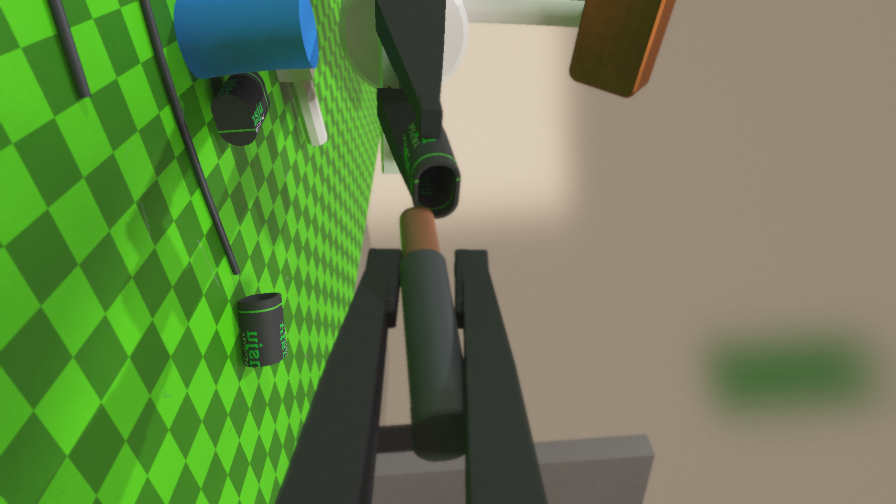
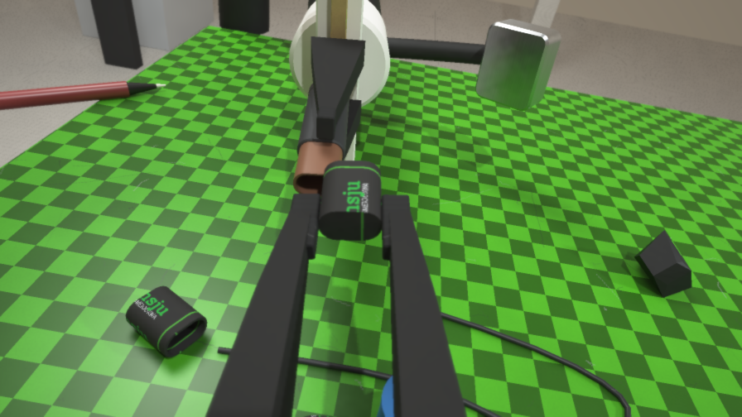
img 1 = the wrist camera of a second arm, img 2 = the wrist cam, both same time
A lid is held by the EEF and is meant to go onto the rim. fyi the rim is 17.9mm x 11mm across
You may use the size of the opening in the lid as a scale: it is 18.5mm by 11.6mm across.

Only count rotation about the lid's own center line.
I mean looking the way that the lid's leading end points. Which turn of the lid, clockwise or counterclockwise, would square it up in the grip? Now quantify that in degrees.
0.3 deg counterclockwise
